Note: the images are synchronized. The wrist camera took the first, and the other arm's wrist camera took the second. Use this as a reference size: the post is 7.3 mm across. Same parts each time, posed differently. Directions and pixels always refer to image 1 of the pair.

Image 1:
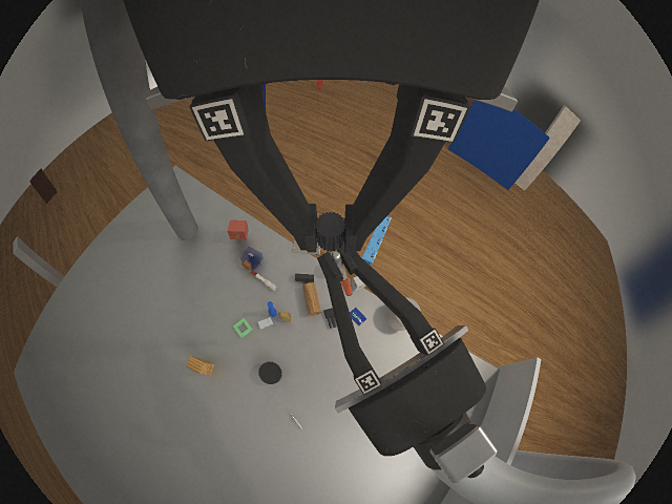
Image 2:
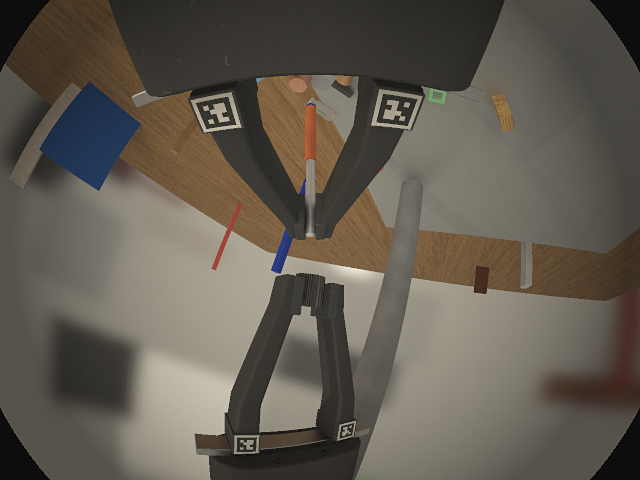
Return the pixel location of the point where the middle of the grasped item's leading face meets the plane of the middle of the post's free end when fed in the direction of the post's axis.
[335, 254]

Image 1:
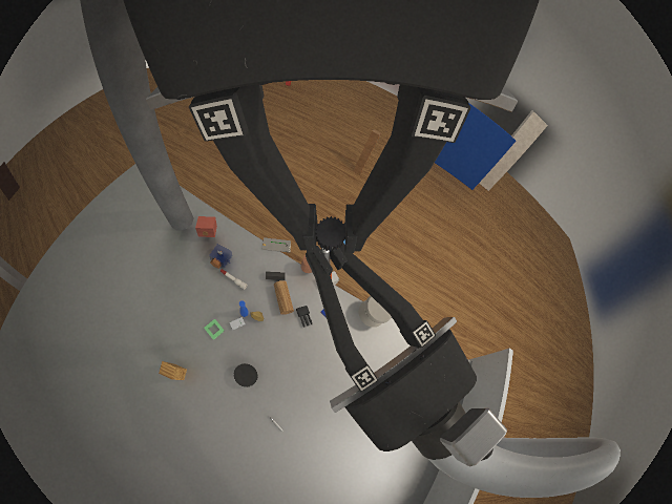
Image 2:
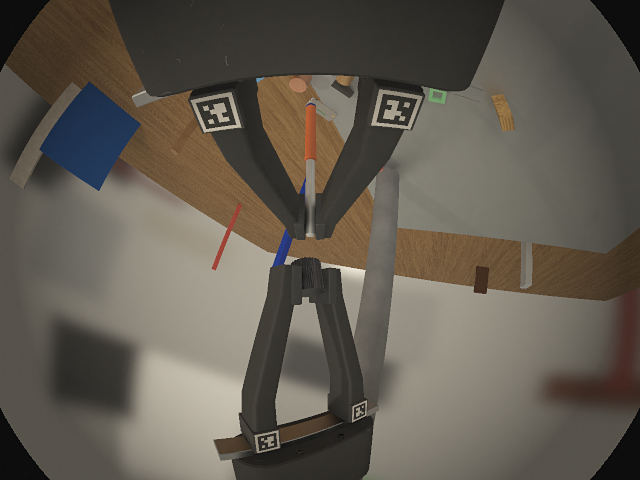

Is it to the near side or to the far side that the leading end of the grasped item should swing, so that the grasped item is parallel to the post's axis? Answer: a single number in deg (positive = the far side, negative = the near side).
-16.3

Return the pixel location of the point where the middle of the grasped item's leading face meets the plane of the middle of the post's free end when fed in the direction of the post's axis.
[330, 248]
